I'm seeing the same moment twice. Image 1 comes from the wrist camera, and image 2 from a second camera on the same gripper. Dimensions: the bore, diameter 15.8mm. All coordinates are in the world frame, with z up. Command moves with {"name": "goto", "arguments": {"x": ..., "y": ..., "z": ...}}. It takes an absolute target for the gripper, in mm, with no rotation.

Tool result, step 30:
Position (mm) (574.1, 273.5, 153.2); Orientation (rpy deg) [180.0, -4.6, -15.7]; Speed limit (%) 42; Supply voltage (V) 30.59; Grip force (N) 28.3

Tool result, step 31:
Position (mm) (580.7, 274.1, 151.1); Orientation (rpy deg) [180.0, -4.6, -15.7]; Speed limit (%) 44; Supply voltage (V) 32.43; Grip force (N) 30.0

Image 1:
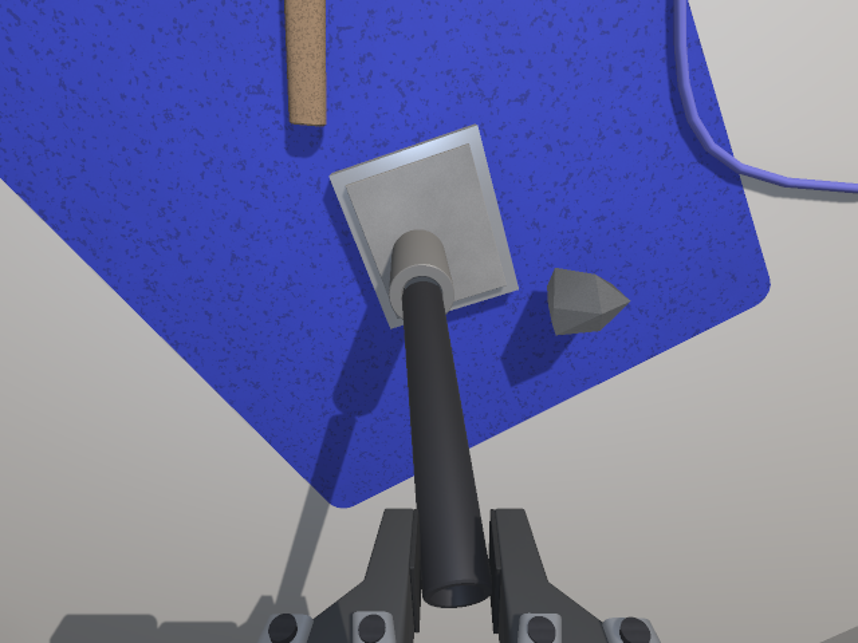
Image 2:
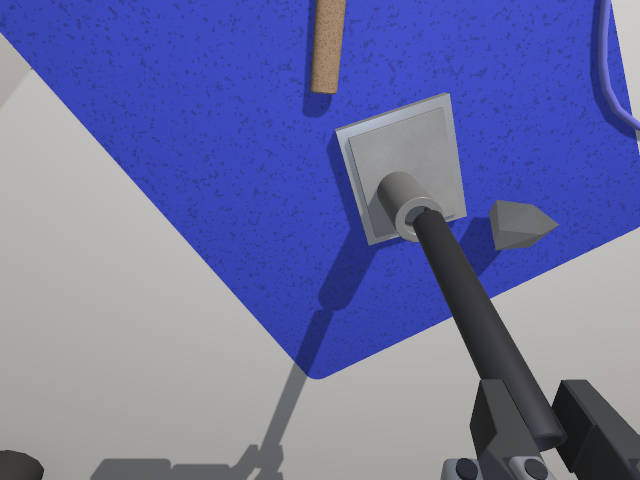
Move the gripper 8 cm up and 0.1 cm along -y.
{"name": "goto", "arguments": {"x": 580.7, "y": 273.1, "z": 231.1}}
